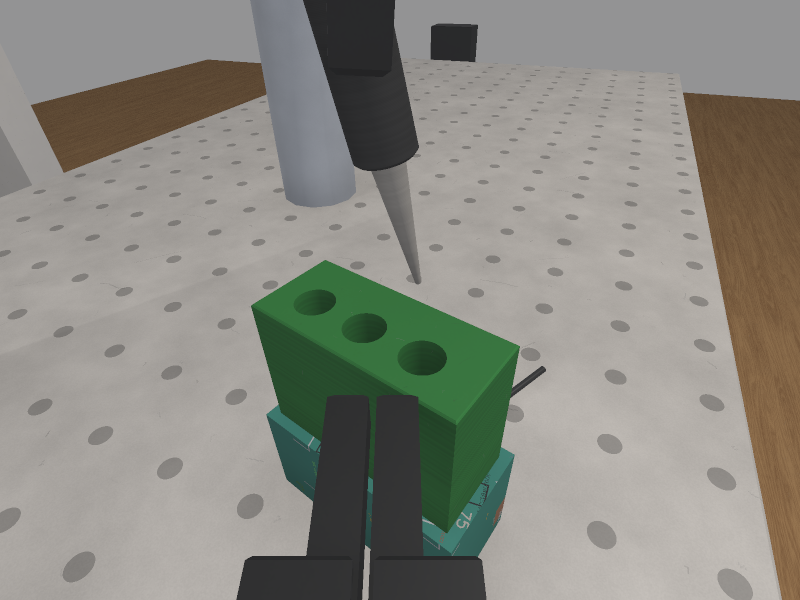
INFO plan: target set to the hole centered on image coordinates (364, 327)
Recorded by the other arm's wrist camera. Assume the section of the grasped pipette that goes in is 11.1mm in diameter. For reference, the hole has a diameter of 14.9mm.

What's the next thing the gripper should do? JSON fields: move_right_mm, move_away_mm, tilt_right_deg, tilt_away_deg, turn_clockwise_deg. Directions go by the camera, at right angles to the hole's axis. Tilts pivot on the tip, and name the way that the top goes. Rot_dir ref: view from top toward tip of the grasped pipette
{"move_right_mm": -18.8, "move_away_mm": -16.9, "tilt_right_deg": 12, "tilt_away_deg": 1, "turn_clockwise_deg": 0}

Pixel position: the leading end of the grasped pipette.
[418, 282]

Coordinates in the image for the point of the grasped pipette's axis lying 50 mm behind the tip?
[382, 143]

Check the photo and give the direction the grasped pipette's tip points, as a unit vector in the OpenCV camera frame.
[0.22, 0.76, 0.61]

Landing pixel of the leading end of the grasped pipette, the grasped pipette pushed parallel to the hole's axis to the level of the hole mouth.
[418, 294]

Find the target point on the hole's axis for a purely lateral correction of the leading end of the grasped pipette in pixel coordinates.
[363, 315]

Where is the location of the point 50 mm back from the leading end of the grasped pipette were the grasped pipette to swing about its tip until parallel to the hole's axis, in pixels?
[418, 137]
